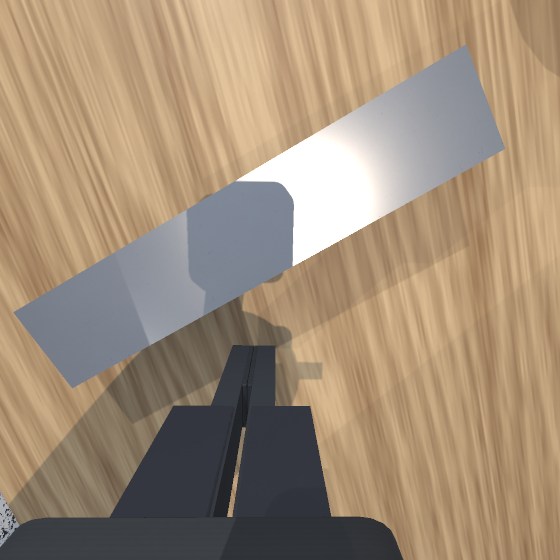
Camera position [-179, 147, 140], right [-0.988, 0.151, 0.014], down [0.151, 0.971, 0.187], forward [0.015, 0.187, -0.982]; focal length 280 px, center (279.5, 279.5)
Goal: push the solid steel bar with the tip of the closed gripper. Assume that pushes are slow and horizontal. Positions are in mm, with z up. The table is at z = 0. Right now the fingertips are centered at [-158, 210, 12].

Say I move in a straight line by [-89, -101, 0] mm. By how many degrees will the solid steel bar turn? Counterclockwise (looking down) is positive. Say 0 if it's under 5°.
16

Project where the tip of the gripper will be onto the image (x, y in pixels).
[422, 111]

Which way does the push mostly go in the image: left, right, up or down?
up

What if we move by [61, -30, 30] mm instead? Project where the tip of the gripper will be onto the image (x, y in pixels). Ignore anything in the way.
[71, 349]

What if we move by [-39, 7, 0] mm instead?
[335, 363]

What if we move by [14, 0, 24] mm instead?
[216, 394]
